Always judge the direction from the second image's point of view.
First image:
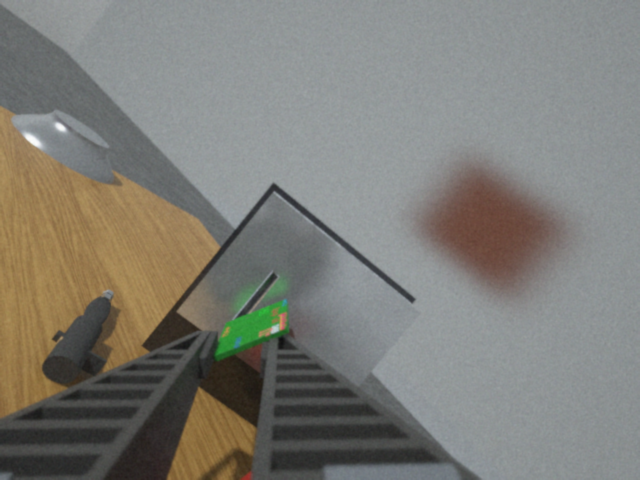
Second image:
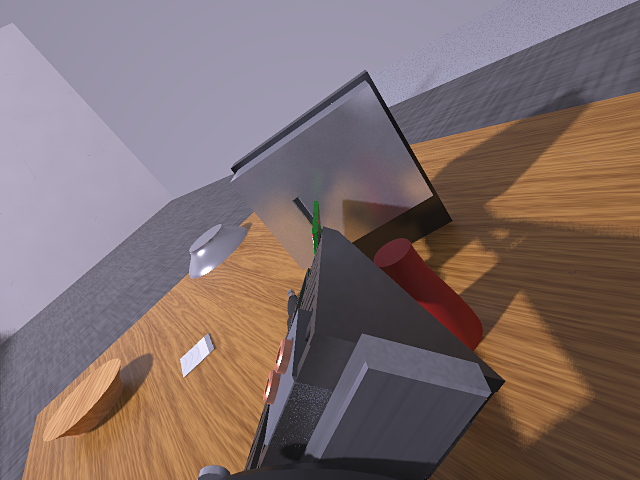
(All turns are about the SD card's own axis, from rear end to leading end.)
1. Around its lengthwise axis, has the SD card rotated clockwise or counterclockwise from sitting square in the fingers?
Counterclockwise
